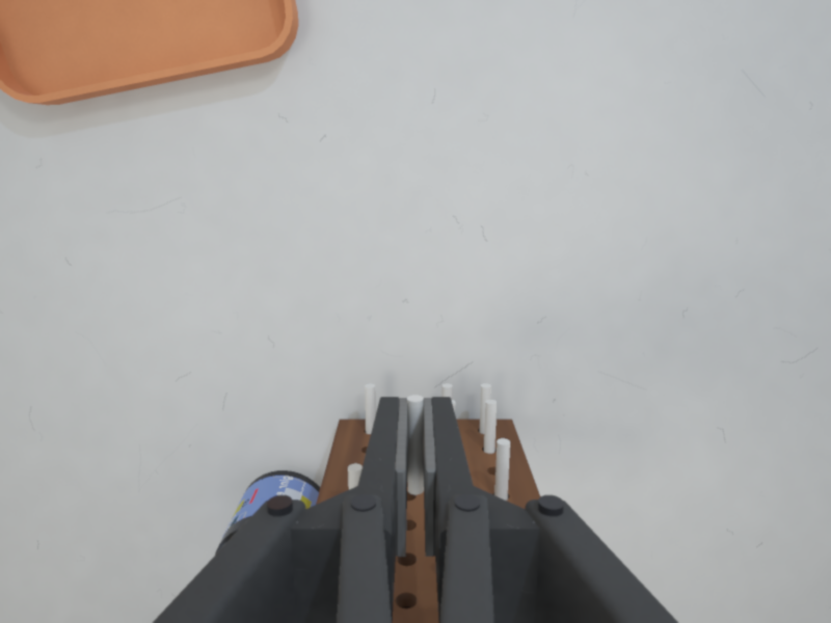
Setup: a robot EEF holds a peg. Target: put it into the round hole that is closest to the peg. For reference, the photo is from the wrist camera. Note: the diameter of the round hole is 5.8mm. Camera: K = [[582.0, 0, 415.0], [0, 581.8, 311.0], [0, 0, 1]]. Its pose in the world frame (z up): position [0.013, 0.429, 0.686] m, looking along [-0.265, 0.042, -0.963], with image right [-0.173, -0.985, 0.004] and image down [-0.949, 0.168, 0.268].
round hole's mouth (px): [406, 559]
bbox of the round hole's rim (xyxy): [397, 552, 416, 566]
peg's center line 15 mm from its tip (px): [415, 440]
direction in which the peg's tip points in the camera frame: [0.00, 0.97, 0.26]
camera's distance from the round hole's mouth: 18.4 cm
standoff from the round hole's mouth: 24.2 mm
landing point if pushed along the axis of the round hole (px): [415, 564]
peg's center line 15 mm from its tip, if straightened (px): [415, 441]
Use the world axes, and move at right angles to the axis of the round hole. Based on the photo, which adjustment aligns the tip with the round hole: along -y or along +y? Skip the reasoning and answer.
+y
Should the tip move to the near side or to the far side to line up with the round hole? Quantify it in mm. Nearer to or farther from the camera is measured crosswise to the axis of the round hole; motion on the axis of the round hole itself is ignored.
2.2 mm to the far side
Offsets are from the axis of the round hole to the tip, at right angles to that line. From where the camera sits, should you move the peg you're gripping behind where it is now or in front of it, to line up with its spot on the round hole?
Behind
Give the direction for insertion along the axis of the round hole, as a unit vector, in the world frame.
[-0.98, 0.17, 0.00]
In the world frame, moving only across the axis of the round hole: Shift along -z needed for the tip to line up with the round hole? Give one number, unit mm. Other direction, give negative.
2.2
